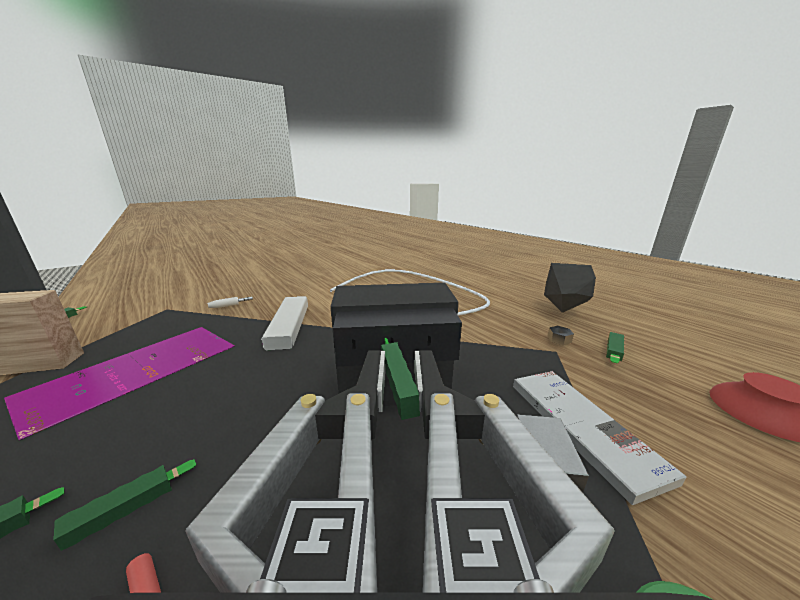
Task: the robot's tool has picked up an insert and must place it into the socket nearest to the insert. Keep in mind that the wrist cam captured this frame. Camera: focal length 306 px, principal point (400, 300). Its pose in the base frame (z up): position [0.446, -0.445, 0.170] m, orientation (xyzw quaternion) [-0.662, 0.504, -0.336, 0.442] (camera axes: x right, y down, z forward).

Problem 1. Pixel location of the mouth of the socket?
(392, 342)
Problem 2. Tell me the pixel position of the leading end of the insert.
(385, 341)
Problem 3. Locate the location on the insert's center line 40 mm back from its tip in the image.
(406, 398)
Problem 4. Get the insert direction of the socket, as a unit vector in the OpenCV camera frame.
[-0.09, -0.38, 0.92]
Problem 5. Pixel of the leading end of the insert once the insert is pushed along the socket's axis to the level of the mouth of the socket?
(385, 338)
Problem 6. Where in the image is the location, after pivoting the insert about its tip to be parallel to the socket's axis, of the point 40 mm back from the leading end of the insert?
(391, 400)
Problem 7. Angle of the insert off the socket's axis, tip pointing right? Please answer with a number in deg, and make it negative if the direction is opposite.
-7.6
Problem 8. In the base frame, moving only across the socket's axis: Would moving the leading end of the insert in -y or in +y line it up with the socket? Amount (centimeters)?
-y, 0.29 cm
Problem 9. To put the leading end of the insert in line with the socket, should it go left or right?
right
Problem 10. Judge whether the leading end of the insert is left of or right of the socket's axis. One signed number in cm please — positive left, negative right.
+0.29
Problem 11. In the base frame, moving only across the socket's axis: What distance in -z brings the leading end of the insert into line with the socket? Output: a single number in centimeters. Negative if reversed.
+0.24
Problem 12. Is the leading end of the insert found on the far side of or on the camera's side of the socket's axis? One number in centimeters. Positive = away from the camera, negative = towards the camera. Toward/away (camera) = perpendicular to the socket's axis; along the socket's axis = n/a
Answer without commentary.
-0.27
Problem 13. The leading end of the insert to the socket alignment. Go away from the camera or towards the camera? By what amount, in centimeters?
away, 0.27 cm
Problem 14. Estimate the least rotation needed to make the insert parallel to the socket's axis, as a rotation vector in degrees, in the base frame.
[0, 0, -8]
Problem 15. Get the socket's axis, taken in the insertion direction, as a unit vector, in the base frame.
[0.93, 0.36, 0.00]
